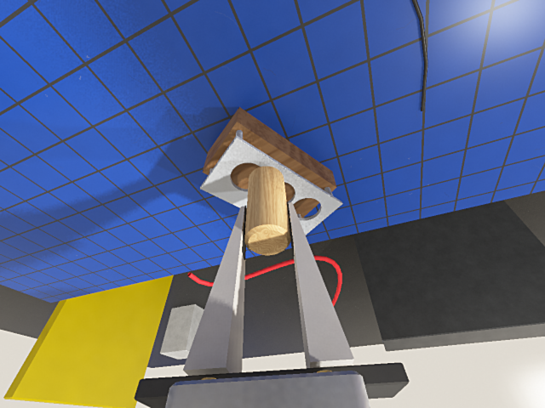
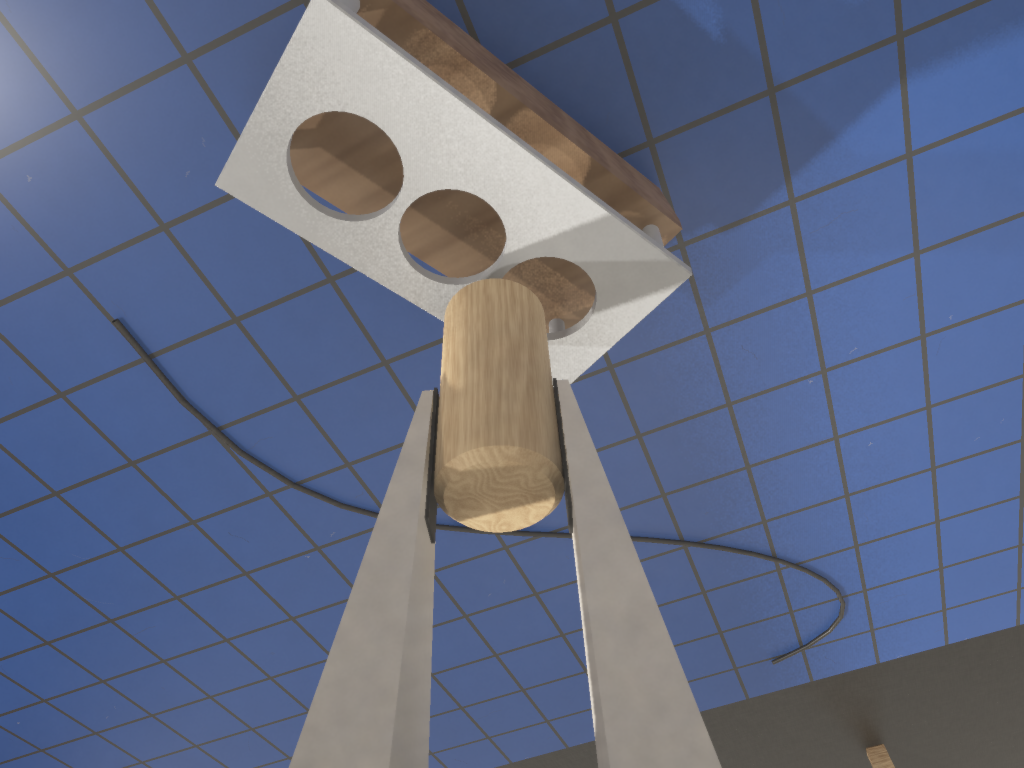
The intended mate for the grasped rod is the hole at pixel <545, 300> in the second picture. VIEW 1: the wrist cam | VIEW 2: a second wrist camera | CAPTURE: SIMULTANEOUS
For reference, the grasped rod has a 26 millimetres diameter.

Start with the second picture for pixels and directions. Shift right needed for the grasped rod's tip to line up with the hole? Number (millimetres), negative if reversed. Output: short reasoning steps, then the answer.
Tip at (494, 316), hole at (545, 300)
Gap along the axis ≈ 5.1 mm
Pushed straight in, it lands at (495, 304)
Its miss has a component of 50.5 px left
Scale that way ≈ 3.77 px/mm
Offset = 50.5 / 3.77 = 13.4 mm
=> 13.4

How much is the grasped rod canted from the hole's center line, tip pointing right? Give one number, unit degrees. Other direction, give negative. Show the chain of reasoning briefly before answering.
Tip at (494, 316)
50 mm back along its center line: (498, 458)
If it were straight, that would be at (487, 459)
The difference has a component of 11.1 px right
At about 4.81 px/mm, that's 11.1 / 4.81 = 2.3 mm
Its rear end leans asin(2.3 / 50) = 3° that way, so its tip points left
=> -3

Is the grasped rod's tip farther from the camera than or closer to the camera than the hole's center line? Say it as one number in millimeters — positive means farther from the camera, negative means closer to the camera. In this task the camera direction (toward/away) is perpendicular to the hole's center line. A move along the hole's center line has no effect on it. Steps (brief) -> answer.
The second picture: tip at (494, 316), hole at (545, 300)
The first picture: tip at (266, 179), hole at (248, 177)
Let g be the gap along the axis, d the offset away from the second picture's camera, and s the offset to the right in the second picture
s ≈ -13.4 mm
In the second picture it looks 3.5 mm out along the axis: 0.57 g + 0.82 d + 0.05 s = 3.5
In the first picture it looks 1.1 mm out along the axis: 0.58 g - 0.82 d + 0.05 s = 1.1
Solving: g = 5.2 mm, d = 1.5 mm
=> 1.5

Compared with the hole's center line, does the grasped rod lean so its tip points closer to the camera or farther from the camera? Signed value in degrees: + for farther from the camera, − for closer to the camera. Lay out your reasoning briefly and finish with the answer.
Tip at (494, 316)
50 mm back along its center line: (498, 458)
If it were straight, that would be at (487, 459)
The difference has a component of 0.4 px closer to the camera
At about 3.26 px/mm, that's 0.4 / 3.26 = 0.1 mm
Its rear end leans asin(0.1 / 50) = 0° that way
=> 0
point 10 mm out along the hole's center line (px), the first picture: (248, 185)
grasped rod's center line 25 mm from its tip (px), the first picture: (266, 201)
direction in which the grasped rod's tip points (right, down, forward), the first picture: [-0.03, -0.66, 0.75]
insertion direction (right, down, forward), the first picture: [-0.08, -0.66, 0.75]
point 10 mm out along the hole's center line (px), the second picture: (546, 323)
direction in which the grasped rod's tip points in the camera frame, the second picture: [-0.03, -0.66, 0.75]
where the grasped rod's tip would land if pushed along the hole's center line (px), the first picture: (265, 175)
